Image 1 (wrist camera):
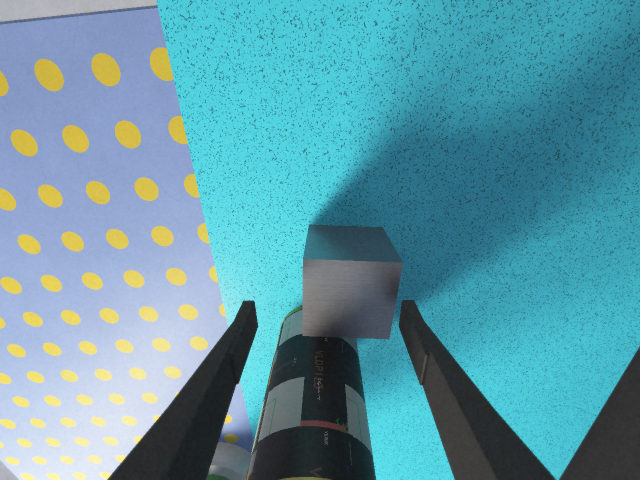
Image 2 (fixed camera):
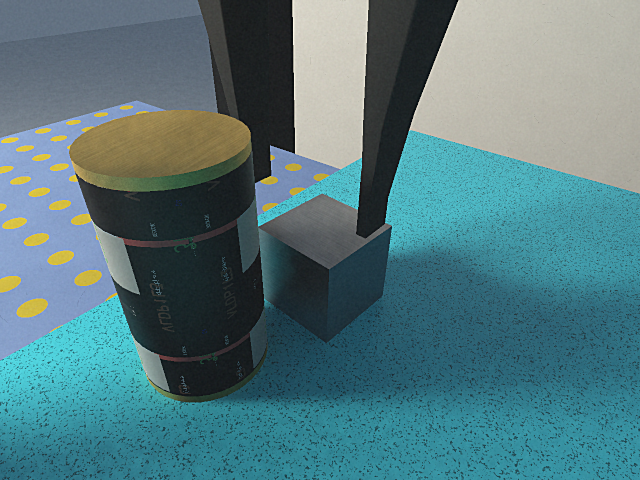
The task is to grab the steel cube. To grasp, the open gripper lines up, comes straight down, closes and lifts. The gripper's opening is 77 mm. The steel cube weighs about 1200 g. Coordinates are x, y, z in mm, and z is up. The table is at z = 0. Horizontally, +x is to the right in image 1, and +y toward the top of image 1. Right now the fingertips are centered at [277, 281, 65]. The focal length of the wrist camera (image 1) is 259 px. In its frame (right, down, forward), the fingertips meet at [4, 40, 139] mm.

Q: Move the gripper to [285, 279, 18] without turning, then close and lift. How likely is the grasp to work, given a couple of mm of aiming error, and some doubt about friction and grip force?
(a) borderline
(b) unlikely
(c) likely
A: c

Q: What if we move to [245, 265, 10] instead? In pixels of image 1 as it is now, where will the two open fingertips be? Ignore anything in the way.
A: [234, 282] and [335, 281]

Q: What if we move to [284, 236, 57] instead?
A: [277, 362] and [399, 362]

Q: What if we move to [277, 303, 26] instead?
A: [268, 246] and [388, 245]

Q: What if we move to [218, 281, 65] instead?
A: [149, 312] and [289, 312]

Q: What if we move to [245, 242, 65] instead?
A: [209, 364] and [337, 364]

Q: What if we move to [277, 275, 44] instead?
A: [265, 299] and [390, 299]

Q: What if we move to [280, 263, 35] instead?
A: [274, 305] and [390, 305]
